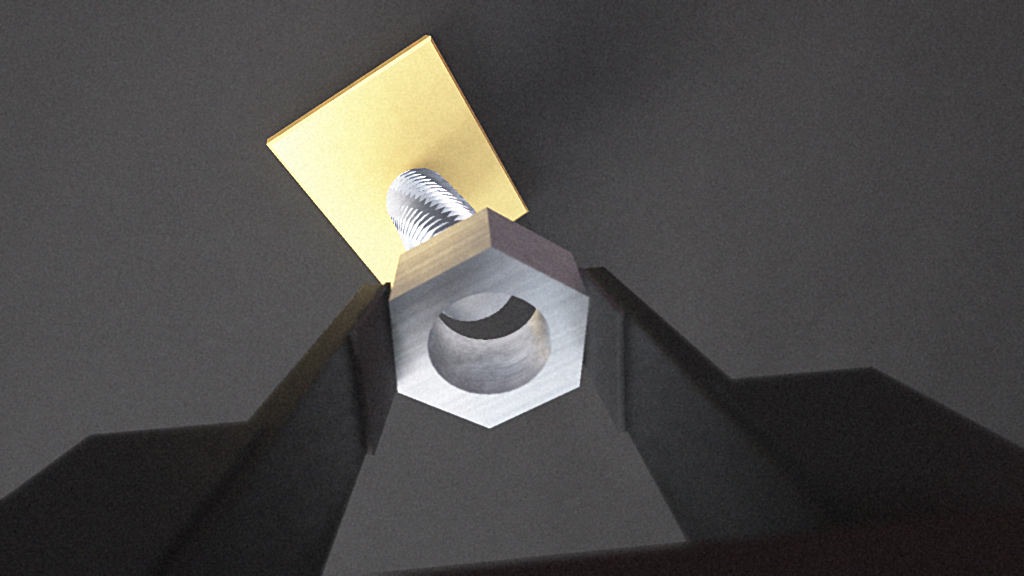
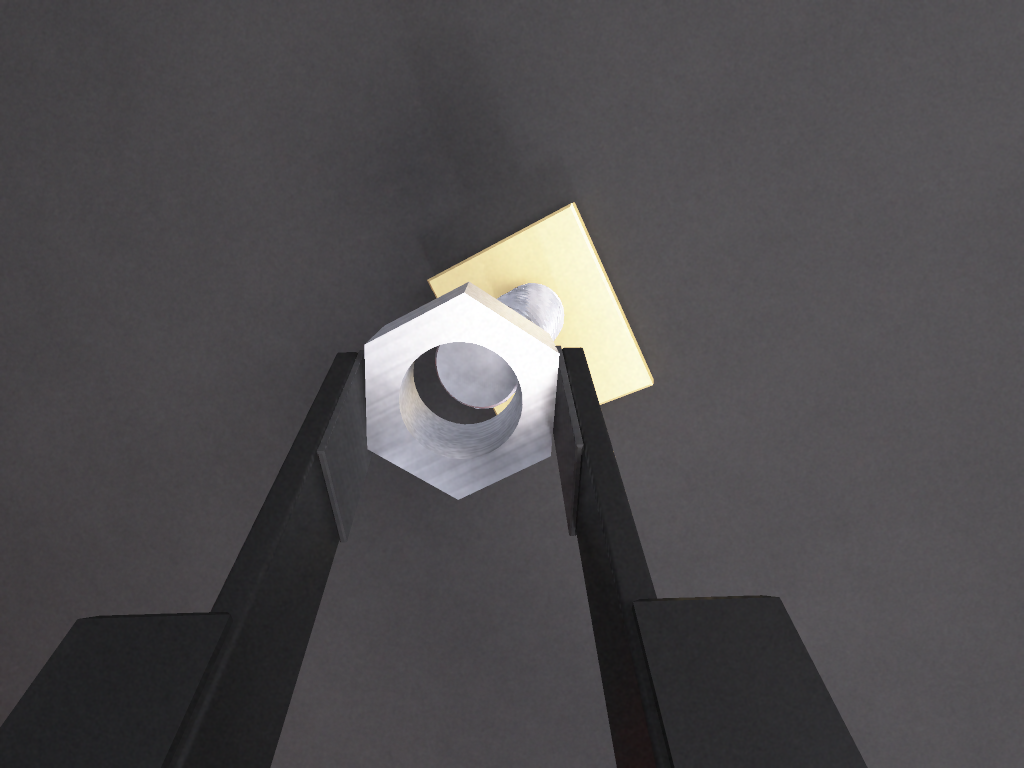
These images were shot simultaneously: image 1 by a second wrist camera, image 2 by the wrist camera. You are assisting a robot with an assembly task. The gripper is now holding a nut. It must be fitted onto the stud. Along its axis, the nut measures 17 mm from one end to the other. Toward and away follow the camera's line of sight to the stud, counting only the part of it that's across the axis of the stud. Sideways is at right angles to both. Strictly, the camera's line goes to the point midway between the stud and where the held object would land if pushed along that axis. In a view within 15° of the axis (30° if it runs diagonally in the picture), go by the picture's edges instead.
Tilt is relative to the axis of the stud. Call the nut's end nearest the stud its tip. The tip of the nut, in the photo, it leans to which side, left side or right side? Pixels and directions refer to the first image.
right
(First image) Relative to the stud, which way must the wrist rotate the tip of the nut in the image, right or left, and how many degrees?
Left, 15 degrees
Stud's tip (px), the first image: [476, 281]
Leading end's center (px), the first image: [486, 295]
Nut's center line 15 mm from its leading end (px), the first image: [489, 339]
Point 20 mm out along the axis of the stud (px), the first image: [509, 329]
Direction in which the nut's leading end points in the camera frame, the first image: [-0.08, -0.49, 0.87]
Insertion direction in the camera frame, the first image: [-0.35, -0.43, 0.84]
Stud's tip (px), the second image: [476, 366]
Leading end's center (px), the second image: [466, 375]
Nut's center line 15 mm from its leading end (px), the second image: [461, 398]
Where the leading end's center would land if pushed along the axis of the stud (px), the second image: [476, 366]
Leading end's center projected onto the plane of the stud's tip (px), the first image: [476, 281]
